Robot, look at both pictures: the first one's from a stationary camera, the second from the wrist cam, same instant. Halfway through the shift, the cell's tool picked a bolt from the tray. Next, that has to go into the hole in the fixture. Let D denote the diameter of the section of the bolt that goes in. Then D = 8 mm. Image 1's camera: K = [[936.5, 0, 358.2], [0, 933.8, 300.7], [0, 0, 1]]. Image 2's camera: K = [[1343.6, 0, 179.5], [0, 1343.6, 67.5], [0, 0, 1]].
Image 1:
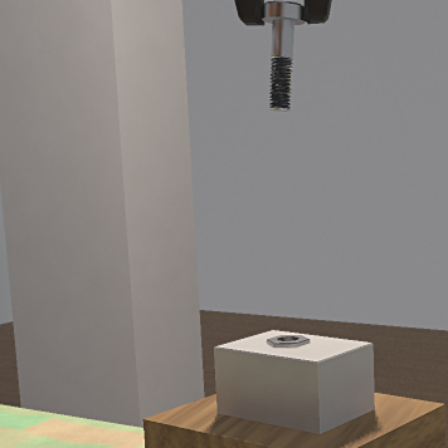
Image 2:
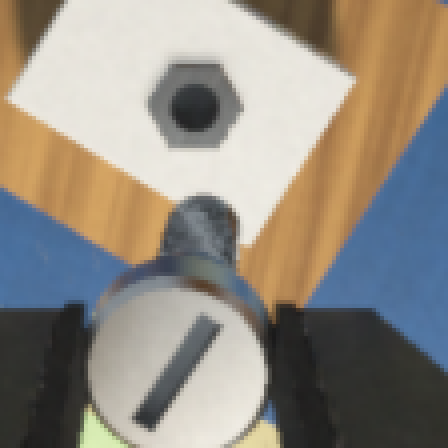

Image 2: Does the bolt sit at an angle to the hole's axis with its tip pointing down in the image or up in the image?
up
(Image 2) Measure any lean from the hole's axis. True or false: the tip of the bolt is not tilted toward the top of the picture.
False
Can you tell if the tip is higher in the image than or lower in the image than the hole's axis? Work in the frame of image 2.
lower
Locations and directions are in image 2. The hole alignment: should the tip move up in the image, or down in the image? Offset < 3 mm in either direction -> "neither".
neither
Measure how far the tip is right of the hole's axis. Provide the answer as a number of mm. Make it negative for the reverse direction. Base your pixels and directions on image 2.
0
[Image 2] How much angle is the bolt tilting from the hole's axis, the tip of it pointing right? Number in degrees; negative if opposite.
+4
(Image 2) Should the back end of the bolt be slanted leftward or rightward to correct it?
It should be slanted rightward.
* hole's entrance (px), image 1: [288, 338]
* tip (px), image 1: [279, 110]
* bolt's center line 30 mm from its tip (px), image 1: [283, 23]
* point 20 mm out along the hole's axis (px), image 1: [286, 285]
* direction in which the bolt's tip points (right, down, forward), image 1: [-0.05, 0.99, 0.10]
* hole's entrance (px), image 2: [194, 108]
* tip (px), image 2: [203, 229]
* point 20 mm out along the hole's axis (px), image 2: [196, 126]
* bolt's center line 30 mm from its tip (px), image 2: [182, 341]
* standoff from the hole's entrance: 83 mm
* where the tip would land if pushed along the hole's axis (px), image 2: [194, 114]
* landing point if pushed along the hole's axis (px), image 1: [288, 338]
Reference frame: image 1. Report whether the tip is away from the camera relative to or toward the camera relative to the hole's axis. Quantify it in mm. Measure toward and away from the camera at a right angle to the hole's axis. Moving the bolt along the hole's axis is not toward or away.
away, 1 mm
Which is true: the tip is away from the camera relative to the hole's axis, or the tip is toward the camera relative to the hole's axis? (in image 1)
away
